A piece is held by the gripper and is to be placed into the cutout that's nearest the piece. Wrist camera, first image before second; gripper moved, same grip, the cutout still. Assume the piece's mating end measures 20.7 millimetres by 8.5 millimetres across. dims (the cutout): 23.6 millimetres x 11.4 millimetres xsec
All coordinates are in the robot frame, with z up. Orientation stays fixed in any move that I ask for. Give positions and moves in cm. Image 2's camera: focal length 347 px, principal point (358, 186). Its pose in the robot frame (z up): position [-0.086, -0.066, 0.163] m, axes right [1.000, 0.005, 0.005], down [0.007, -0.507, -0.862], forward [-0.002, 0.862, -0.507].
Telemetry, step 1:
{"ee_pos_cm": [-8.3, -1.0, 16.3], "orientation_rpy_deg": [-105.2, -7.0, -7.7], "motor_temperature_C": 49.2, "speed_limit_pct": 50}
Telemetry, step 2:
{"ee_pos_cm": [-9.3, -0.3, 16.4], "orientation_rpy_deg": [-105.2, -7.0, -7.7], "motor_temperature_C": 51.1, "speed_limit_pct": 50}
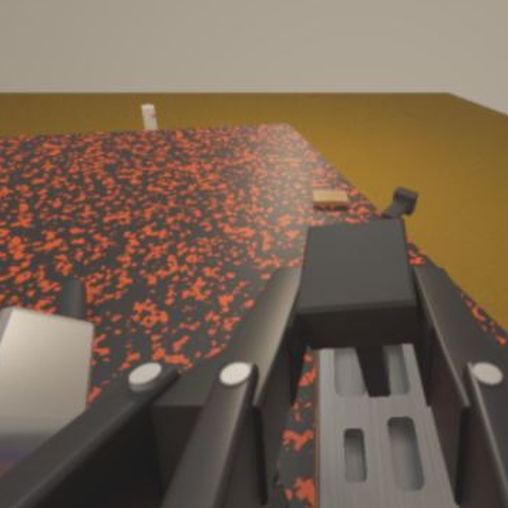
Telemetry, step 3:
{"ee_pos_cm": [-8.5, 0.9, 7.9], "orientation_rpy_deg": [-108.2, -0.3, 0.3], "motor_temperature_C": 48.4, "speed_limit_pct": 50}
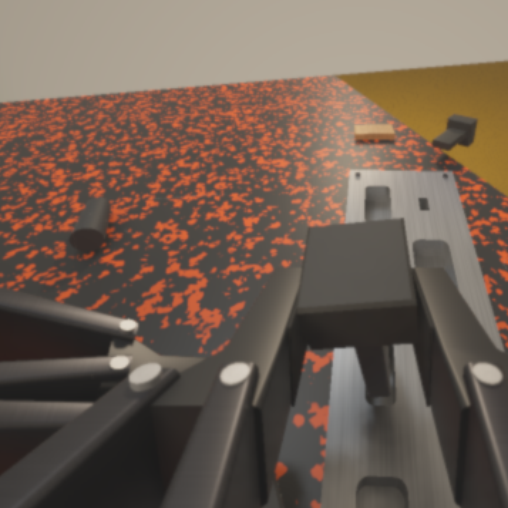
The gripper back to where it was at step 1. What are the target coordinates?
[-8.3, -1.0, 16.3]
